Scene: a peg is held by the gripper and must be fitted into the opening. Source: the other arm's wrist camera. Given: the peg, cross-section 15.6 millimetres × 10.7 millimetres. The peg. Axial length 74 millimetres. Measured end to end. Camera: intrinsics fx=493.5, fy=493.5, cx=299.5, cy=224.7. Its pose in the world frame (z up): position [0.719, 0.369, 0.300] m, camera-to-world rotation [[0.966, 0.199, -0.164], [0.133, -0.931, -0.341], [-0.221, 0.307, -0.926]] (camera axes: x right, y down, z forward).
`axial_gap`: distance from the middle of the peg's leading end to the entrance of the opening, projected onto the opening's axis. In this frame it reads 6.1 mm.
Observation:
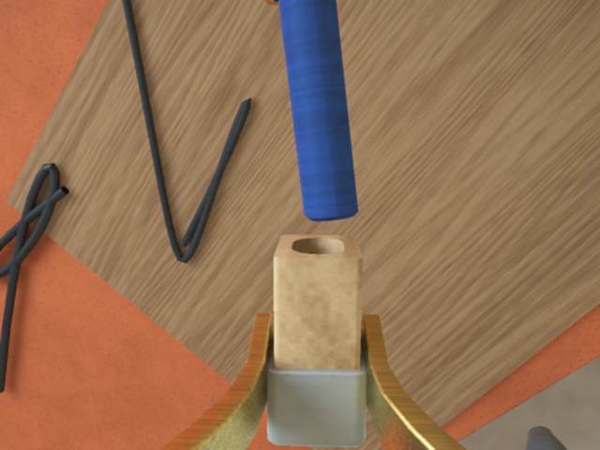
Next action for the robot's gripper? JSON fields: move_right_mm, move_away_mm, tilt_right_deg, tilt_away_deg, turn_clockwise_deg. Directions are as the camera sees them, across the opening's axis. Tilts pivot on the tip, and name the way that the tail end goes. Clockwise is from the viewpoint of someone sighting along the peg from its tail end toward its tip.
{"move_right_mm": -2.6, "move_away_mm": -1.0, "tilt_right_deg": 7, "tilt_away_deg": -2, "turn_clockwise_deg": 9}
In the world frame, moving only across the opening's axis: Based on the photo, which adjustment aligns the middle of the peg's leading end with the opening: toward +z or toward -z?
+z
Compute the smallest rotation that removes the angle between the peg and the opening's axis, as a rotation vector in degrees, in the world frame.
[1, -1, -7]
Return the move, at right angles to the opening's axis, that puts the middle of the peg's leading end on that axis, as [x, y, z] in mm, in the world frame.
[-2.4, -0.2, 1.5]
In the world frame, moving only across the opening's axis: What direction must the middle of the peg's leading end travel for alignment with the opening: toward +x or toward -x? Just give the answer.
-x
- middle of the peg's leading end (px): [330, 216]
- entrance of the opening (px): [318, 245]
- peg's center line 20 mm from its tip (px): [320, 120]
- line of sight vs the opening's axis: 77 deg
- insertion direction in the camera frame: [0.00, 0.98, 0.18]
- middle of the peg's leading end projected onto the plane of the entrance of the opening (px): [330, 244]
